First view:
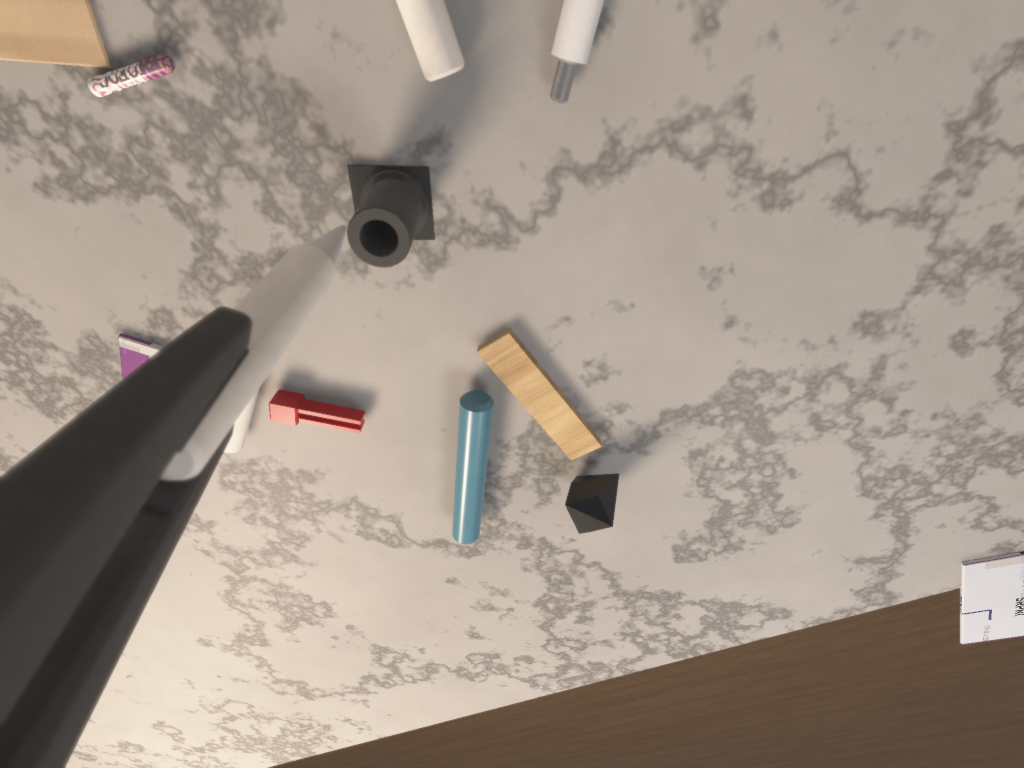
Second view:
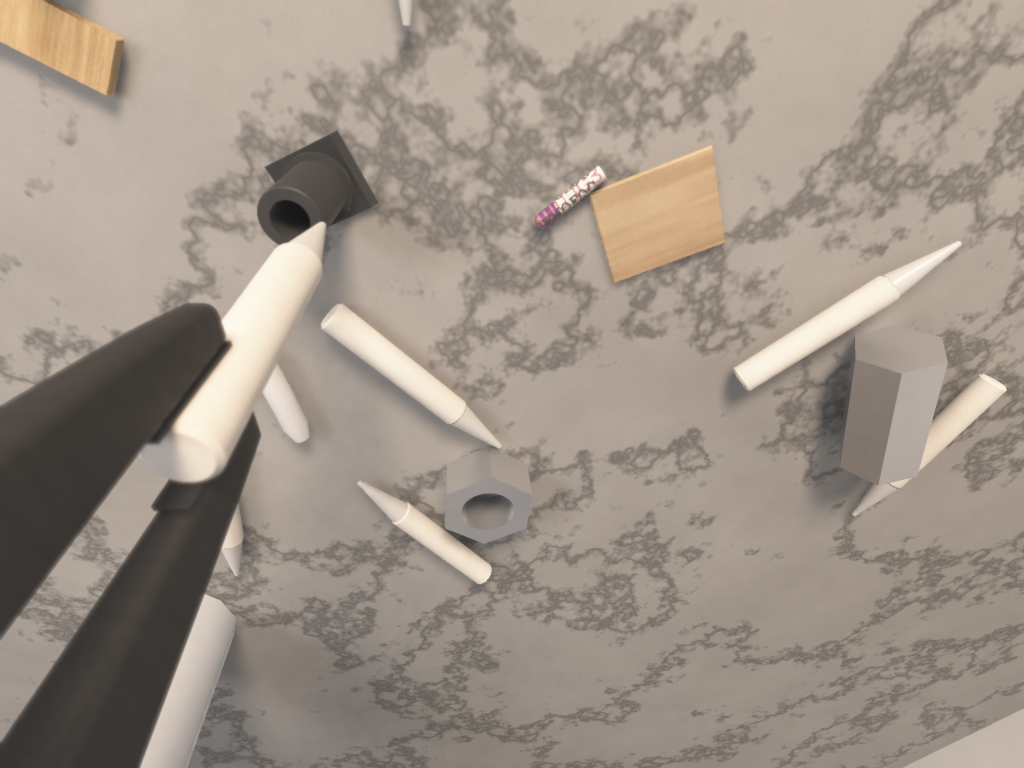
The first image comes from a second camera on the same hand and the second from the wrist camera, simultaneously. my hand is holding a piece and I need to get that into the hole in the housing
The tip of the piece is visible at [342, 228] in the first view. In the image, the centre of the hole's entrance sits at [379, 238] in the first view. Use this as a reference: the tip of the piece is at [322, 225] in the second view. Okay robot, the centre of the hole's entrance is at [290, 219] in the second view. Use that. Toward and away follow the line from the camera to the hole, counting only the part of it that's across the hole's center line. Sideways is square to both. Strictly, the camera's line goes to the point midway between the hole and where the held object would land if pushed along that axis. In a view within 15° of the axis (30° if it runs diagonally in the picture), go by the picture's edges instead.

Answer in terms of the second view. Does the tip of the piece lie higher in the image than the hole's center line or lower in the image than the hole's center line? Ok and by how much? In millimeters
0 mm

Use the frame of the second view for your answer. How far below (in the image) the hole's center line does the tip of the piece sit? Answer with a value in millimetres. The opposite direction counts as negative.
0

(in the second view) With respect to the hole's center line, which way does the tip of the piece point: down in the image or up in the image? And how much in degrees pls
0°

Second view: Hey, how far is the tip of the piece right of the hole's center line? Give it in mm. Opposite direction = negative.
10

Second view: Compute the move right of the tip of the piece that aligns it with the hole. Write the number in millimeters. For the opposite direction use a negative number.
-10
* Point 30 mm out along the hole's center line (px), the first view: [356, 284]
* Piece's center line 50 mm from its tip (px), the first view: [274, 311]
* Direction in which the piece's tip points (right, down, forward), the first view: [0.03, -0.58, 0.81]
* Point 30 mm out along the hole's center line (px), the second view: [250, 263]
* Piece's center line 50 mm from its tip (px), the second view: [269, 311]
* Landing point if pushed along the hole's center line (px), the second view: [325, 221]
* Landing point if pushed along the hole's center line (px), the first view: [345, 224]

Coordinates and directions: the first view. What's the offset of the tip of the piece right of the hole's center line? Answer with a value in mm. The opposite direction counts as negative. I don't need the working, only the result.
-10

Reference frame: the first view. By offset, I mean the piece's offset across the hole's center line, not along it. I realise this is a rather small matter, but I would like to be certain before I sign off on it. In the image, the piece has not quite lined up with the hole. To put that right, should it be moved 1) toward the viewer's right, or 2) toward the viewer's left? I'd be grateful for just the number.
1
